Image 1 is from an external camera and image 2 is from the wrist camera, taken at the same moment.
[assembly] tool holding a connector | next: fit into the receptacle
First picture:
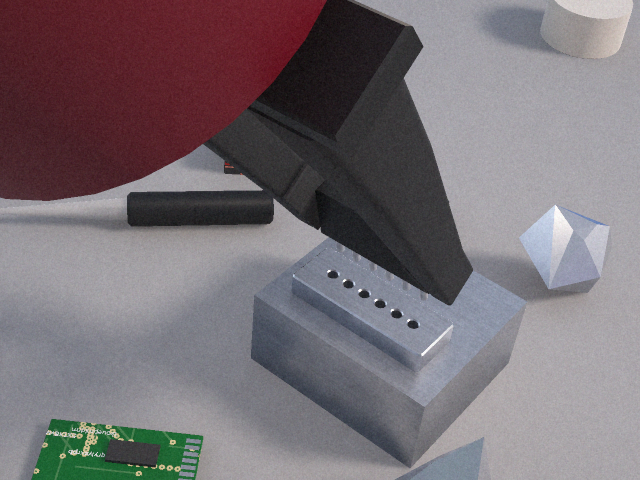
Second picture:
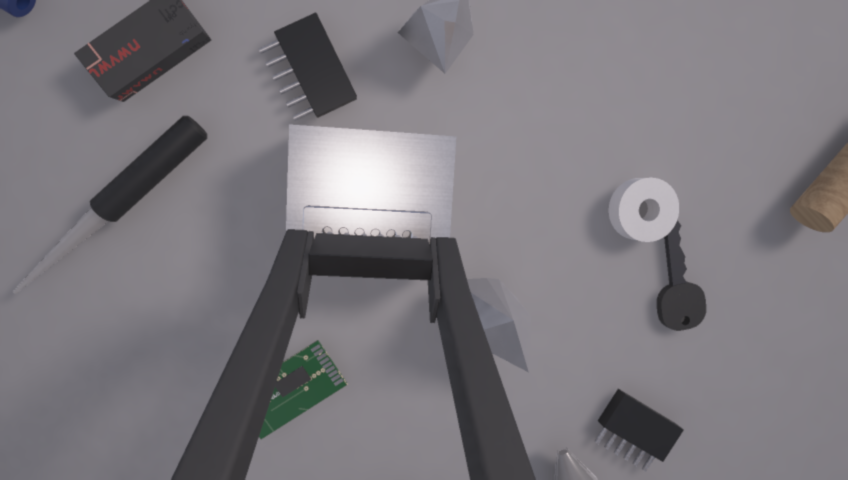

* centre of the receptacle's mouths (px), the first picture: (372, 298)
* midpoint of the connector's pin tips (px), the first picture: (381, 272)
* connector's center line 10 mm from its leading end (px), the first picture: (379, 247)
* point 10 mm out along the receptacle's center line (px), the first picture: (376, 269)
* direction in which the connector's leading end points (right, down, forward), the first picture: [0.10, 0.61, 0.79]
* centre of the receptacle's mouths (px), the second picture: (367, 233)
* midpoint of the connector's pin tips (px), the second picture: (372, 236)
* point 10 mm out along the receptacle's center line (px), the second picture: (368, 236)
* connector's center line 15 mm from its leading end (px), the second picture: (371, 255)
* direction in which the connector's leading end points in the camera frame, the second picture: [-0.08, -0.34, 0.94]
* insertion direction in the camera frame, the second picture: [-0.12, -0.11, 0.99]
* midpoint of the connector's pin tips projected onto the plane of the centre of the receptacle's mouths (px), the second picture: (371, 233)
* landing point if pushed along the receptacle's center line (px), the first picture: (376, 301)

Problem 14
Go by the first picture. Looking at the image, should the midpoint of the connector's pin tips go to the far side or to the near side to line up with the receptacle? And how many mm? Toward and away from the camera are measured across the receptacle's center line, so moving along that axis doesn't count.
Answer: 0.7 mm to the far side

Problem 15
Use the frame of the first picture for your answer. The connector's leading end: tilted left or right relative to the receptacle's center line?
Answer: right

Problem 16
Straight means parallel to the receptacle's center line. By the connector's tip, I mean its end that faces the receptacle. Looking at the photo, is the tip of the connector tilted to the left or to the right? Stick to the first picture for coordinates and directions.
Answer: To the right.

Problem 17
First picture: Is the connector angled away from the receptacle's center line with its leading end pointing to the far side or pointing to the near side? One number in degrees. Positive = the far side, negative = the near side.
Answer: 11

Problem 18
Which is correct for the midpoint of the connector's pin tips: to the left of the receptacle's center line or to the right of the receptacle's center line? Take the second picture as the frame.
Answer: right
